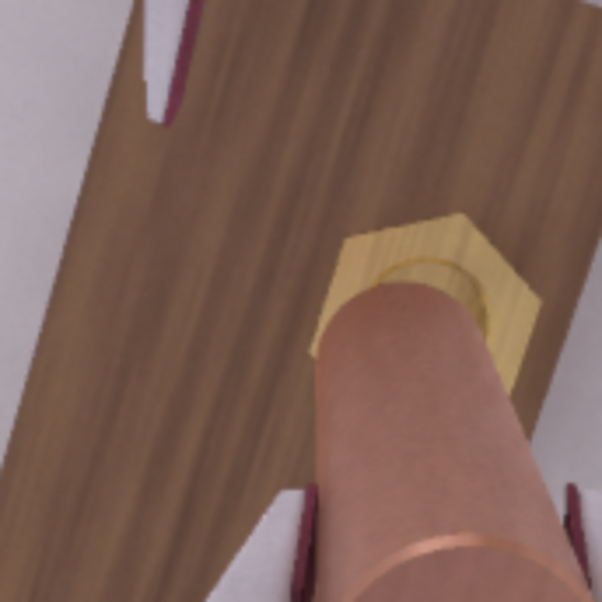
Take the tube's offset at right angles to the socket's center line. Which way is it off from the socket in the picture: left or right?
Left

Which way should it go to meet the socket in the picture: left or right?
Right

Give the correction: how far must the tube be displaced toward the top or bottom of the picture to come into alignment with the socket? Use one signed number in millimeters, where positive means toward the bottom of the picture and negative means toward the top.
+6 mm

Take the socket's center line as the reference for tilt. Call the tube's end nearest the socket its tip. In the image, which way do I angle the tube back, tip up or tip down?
Tip down
